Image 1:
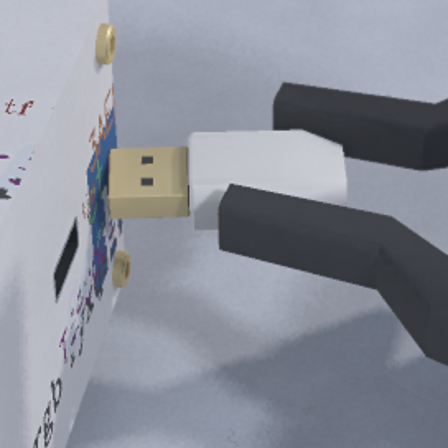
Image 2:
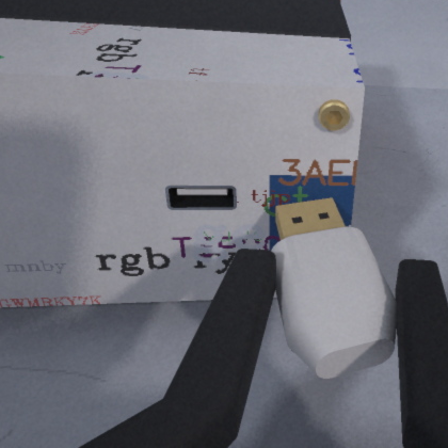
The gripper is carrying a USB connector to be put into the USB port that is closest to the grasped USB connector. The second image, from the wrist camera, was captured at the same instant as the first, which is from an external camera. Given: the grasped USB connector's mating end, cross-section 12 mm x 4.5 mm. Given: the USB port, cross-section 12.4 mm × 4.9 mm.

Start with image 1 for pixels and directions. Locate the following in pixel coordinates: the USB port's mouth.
[66, 258]

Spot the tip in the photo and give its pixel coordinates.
[109, 183]

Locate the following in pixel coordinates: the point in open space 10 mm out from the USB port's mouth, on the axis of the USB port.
[135, 265]

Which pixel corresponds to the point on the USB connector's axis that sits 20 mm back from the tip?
[241, 179]

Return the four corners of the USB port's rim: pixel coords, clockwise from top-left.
[75, 218], [78, 244], [56, 300], [53, 274]

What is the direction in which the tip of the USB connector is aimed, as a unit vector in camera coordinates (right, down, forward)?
[-0.99, 0.03, -0.12]

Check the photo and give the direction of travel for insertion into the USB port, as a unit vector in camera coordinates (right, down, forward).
[-0.99, -0.10, 0.04]

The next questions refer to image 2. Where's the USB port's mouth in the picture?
[201, 197]

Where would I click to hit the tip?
[304, 209]

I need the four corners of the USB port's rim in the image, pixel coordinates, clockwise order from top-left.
[168, 187], [233, 188], [233, 207], [170, 207]

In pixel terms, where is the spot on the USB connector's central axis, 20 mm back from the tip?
[328, 279]

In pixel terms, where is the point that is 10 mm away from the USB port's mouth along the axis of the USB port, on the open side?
[191, 230]

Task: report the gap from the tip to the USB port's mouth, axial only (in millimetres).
1.3

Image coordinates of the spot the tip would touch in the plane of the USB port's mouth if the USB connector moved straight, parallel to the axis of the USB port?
[304, 205]

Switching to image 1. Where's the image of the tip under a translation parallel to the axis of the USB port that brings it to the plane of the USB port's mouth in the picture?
[101, 182]

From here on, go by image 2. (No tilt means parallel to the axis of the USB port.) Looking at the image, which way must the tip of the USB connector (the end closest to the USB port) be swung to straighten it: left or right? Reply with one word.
right

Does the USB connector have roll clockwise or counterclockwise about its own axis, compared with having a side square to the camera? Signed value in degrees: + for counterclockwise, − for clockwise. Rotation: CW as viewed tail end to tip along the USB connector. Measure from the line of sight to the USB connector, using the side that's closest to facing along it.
-15

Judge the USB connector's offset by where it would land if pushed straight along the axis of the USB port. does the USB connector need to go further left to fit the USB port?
yes

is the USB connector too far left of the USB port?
no
